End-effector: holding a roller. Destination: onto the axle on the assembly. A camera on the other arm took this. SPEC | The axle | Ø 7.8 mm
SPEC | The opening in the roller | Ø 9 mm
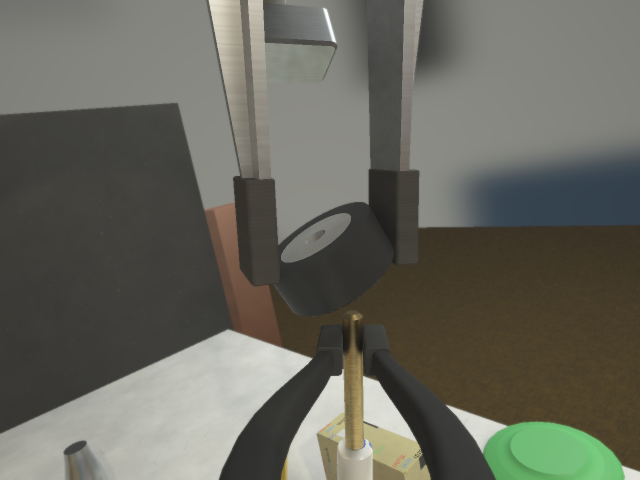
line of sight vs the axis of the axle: 68 deg
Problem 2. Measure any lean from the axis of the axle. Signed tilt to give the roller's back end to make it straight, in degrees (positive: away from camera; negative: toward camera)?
+11°
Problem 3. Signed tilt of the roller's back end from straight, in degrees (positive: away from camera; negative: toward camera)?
-11°
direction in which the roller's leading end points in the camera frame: [0.51, 0.80, 0.32]
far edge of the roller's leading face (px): (337, 254)
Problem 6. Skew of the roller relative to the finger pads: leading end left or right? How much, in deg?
right, 30 deg
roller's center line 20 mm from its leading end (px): (315, 237)
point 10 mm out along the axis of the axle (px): (351, 287)
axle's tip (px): (352, 312)
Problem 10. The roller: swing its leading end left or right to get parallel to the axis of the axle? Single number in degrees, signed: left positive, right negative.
29
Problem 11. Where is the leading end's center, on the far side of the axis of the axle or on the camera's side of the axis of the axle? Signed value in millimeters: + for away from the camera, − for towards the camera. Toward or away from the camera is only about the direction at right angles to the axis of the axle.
9
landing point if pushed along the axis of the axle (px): (341, 304)
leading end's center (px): (341, 276)
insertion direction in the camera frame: [0.03, 0.98, 0.22]
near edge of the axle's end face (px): (352, 314)
